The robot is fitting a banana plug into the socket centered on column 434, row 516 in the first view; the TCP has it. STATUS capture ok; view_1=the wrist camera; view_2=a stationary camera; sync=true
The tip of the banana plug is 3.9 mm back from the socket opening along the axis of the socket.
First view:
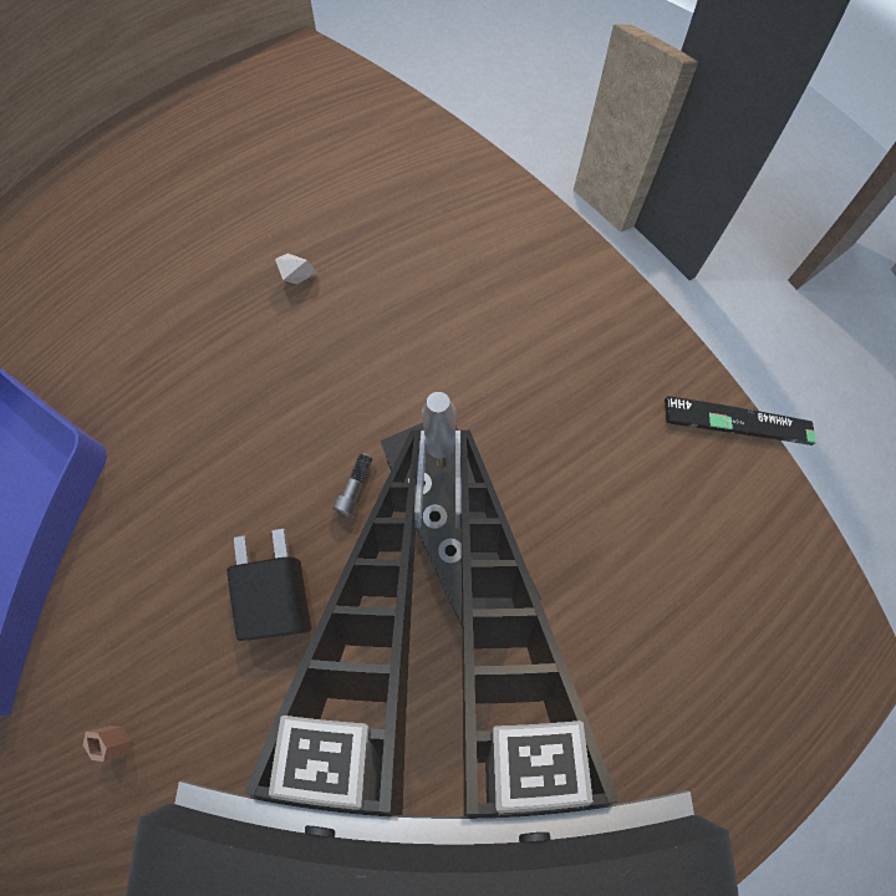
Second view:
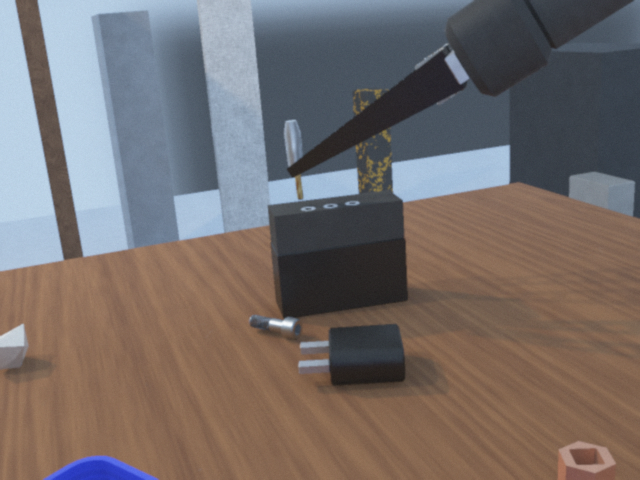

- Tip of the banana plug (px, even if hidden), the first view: (441, 463)
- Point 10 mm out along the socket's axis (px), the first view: (433, 510)
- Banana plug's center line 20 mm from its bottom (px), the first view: (440, 442)
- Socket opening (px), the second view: (330, 206)
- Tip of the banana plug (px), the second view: (300, 199)
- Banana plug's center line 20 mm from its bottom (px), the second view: (296, 167)
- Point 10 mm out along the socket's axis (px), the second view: (329, 190)
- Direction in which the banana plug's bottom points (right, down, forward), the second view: [0.12, 0.95, 0.29]
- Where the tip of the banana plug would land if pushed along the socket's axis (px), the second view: (301, 205)
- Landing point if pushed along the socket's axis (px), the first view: (442, 466)

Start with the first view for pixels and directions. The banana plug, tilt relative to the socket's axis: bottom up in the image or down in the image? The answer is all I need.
Down

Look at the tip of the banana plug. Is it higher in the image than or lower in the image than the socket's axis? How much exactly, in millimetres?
19 mm higher

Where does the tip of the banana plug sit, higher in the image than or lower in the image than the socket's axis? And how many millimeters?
19 mm higher
